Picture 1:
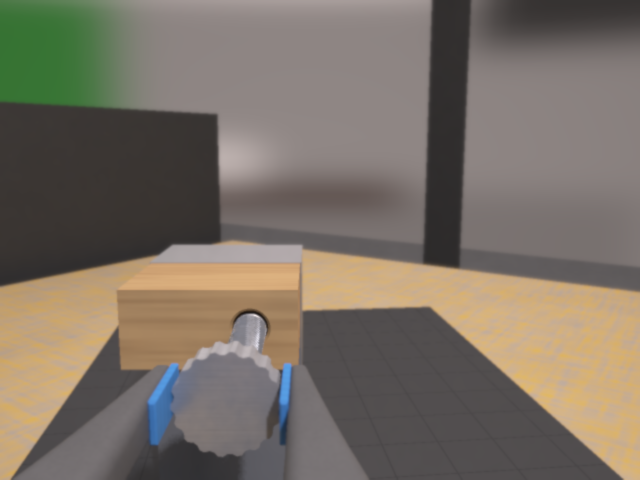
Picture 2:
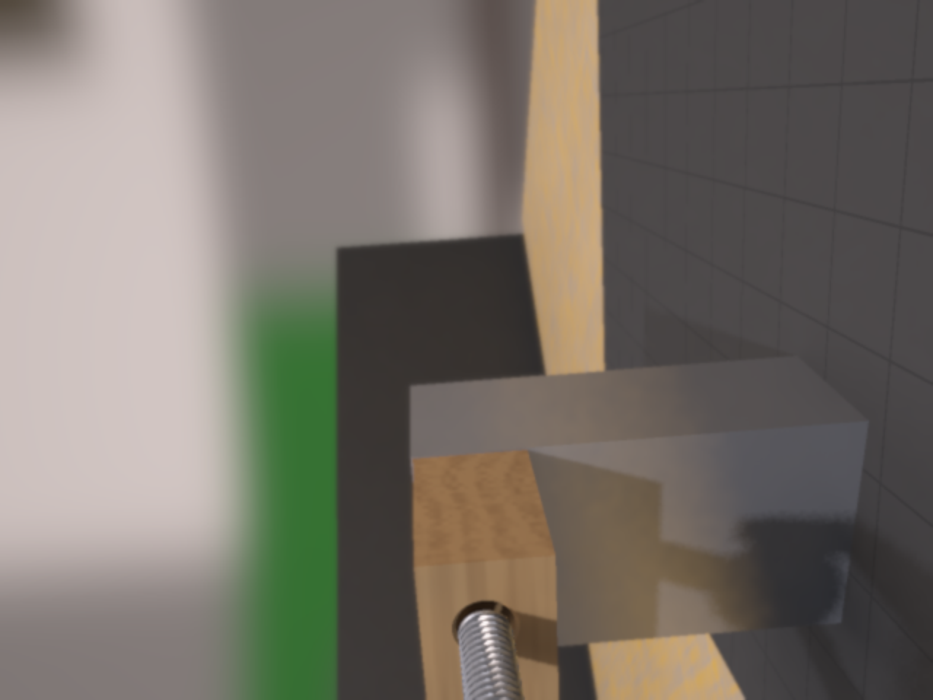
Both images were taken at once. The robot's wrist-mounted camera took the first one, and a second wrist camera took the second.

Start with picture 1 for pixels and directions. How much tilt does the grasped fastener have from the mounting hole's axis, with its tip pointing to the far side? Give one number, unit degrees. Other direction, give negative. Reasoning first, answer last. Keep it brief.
If it were straight, the grasped fastener would be seen about 19° from end-on
It's seen about 19° from end-on
Its tail end leans 19 - 19 = 0°
=> 0
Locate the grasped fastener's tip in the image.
(250, 329)
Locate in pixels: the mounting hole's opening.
(249, 328)
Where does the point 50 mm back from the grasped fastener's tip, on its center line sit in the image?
(227, 402)
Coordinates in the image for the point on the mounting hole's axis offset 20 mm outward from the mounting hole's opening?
(242, 351)
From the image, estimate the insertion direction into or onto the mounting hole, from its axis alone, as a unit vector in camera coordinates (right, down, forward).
[0.00, -0.17, 0.99]
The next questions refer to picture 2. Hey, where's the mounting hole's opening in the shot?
(485, 627)
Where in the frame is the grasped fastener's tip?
(485, 630)
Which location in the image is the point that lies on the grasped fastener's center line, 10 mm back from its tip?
(490, 671)
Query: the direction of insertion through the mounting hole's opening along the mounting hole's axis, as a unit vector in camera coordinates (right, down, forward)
[-0.05, -0.38, 0.92]
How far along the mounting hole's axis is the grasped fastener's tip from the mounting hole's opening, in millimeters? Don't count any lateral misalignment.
1.1 mm
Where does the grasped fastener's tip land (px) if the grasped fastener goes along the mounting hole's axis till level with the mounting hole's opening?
(484, 626)
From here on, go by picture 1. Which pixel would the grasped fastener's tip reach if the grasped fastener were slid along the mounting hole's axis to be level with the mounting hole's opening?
(250, 327)
